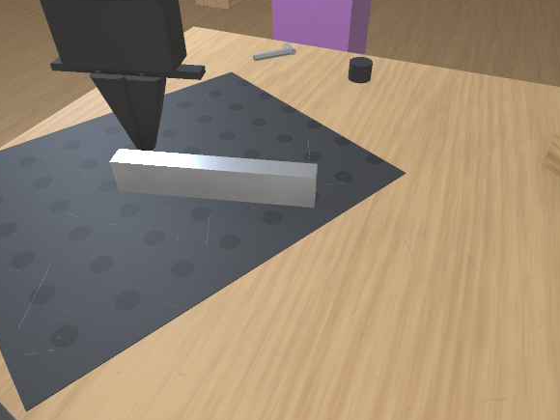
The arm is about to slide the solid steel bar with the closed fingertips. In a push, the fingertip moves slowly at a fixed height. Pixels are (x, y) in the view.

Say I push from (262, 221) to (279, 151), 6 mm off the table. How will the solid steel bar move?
It slides, and turns counterclockwise by about 45° (seen from above).
